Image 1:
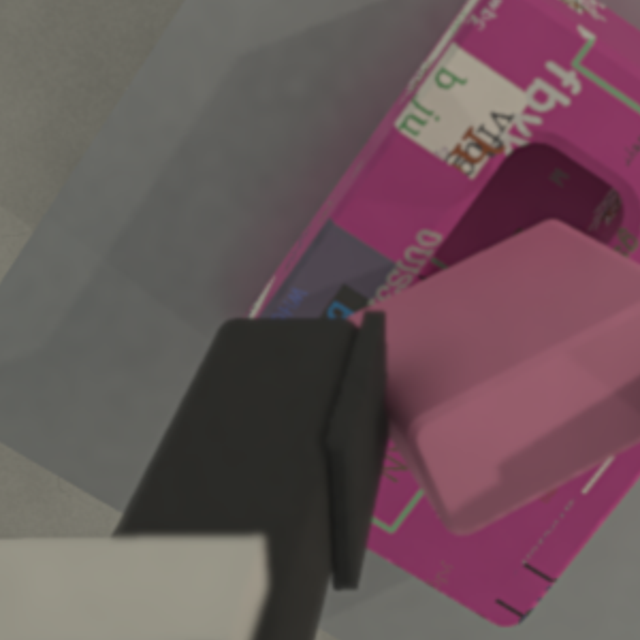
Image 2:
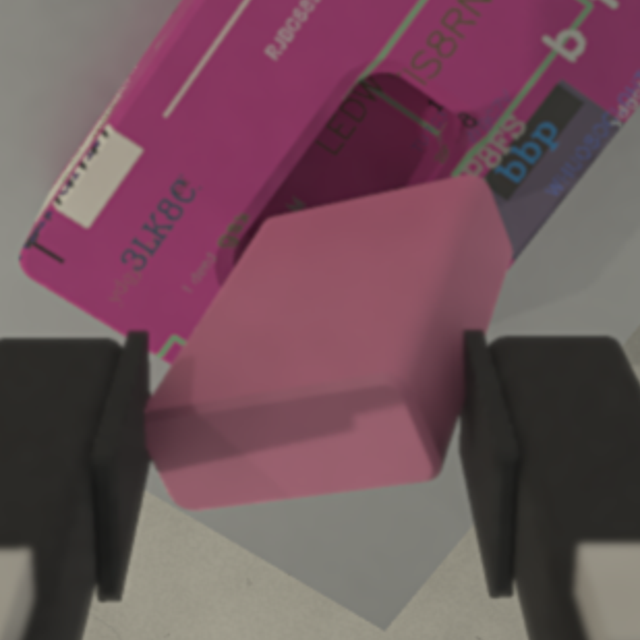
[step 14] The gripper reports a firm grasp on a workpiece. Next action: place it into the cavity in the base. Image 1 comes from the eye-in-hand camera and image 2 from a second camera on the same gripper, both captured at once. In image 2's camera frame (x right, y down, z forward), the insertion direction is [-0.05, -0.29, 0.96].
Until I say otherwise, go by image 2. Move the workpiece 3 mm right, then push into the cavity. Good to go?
Not yet. That move goes the wrong way. Swing the workpiece's back end 19 deg right and 8 deg to the near side, pivoting on its leading end. Twist it 34 deg counterclockwise, as seen from its back end. Move the workpiece 3 mm left. Then guide it straight in.

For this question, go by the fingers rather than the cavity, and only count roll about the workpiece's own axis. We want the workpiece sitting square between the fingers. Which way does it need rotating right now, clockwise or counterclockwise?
It needs rotating clockwise, by 23°.

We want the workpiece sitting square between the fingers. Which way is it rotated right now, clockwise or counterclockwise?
Right now it's rotated counterclockwise, by 23°.
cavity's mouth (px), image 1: [503, 277]
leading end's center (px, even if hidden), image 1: [467, 313]
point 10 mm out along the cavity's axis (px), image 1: [499, 314]
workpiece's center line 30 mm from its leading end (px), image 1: [551, 390]
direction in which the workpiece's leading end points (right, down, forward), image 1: [-0.33, -0.09, 0.94]
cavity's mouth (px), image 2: [350, 207]
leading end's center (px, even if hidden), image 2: [385, 238]
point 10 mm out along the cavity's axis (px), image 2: [354, 239]
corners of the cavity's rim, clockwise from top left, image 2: [375, 62], [485, 138], [327, 344], [218, 275]
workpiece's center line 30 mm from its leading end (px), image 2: [303, 406]
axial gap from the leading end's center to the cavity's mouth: 10 mm
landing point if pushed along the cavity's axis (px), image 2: [380, 207]
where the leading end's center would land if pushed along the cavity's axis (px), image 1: [473, 277]

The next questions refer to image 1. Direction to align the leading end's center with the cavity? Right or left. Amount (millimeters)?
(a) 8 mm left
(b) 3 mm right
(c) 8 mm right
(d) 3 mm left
b

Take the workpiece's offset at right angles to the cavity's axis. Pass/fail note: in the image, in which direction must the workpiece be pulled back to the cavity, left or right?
Right
